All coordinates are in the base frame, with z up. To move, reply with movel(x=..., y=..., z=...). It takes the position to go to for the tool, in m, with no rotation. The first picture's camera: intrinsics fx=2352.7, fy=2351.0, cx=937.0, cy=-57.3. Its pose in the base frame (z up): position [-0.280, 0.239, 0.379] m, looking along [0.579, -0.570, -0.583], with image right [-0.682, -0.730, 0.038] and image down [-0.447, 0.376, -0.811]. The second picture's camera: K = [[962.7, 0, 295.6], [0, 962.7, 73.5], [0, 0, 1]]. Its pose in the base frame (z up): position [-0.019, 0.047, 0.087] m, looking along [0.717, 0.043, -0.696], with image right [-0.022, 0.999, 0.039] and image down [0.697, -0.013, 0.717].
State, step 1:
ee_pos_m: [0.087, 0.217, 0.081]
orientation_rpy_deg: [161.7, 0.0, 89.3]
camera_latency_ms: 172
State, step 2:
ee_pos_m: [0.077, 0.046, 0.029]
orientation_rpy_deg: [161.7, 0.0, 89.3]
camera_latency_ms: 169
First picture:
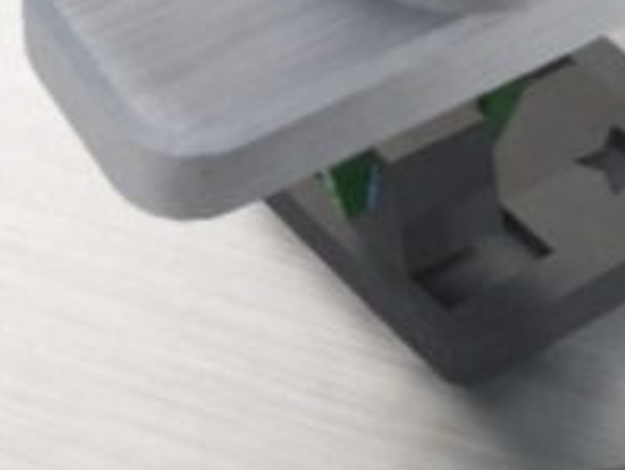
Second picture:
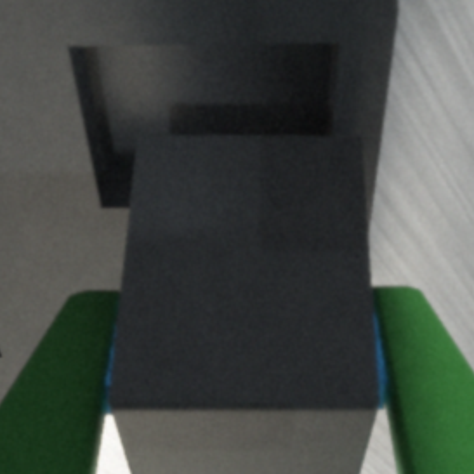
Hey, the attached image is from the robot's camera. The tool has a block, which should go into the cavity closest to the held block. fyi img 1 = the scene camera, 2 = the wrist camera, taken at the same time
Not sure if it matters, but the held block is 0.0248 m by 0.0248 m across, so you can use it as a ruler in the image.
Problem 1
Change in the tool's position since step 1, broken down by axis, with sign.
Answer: [-0.010, -0.171, -0.052]
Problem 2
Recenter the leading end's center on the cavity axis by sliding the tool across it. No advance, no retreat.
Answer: movel(x=0.069, y=0.041, z=0.029)
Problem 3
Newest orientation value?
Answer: [161.7, 0.0, 89.3]
